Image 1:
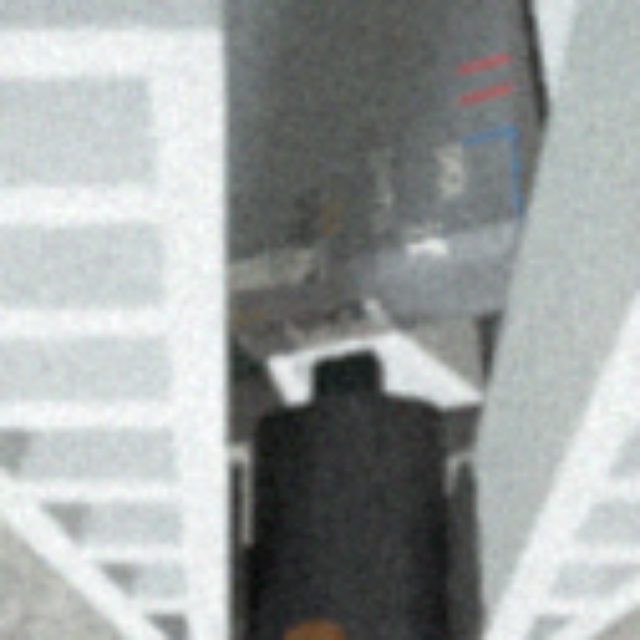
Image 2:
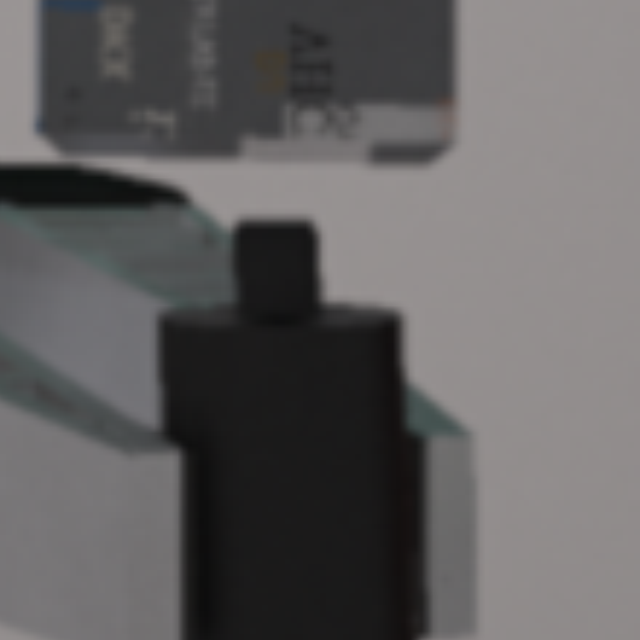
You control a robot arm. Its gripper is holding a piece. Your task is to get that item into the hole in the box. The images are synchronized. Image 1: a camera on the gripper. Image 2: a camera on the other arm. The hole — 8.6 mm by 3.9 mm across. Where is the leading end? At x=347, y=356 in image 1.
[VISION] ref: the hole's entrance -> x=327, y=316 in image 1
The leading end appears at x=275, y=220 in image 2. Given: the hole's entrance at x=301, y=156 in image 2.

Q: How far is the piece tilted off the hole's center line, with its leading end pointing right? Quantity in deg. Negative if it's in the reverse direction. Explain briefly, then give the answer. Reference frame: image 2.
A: Leading end at x=275, y=220
30 mm back along its center line: x=289, y=574
If it were straight, that would be at x=274, y=573
The difference has a component of 15.4 px right
At about 11.74 px/mm, that's 15.4 / 11.74 = 1.3 mm
Its tail end leans asin(1.3 / 30) = 2° that way, so its leading end points left
Answer: -2
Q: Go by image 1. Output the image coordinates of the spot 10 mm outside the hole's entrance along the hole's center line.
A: x=329, y=398
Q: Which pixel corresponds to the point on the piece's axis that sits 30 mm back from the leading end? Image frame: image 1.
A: x=344, y=624
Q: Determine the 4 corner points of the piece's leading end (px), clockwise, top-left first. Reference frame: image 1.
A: x=315, y=357, x=371, y=345, x=380, y=356, x=324, y=366
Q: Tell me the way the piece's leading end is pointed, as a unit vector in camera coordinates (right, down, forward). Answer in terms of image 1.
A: [0.07, -0.92, 0.39]
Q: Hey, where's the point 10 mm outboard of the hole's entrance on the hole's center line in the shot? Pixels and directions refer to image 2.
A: x=301, y=272
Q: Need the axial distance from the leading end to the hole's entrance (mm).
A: 5.6 mm
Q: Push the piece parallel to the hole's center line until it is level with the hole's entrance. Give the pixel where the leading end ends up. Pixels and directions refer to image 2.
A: x=275, y=155
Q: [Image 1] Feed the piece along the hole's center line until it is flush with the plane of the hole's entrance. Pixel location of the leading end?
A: x=346, y=310
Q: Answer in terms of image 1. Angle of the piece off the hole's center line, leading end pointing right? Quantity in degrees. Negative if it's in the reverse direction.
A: 2
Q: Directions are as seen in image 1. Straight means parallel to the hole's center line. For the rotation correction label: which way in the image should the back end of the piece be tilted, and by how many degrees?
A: Right, 2°
